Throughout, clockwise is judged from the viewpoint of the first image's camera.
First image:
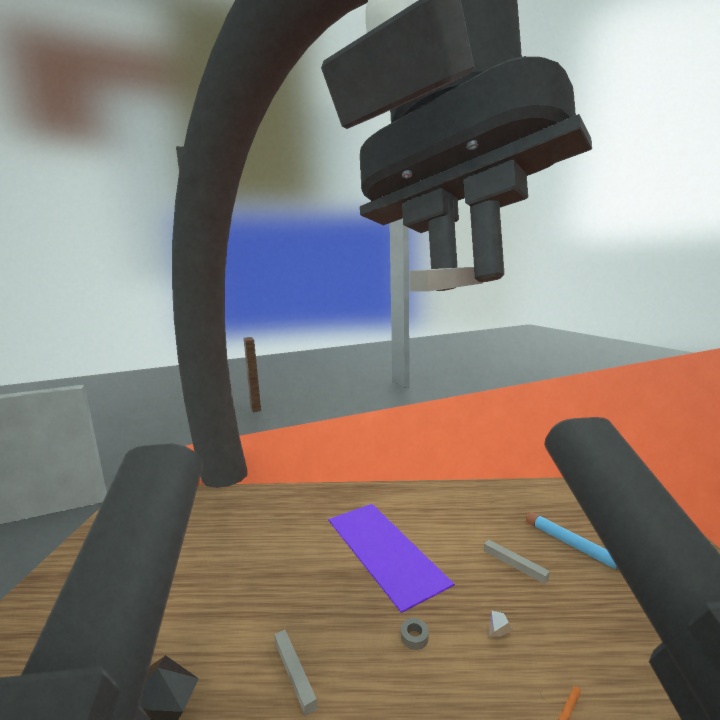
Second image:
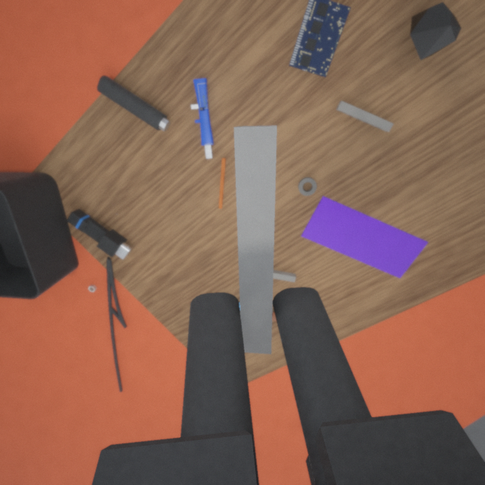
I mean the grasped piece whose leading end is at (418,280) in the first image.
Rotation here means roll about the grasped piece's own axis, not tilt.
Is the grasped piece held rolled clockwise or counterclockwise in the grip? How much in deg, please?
12° clockwise
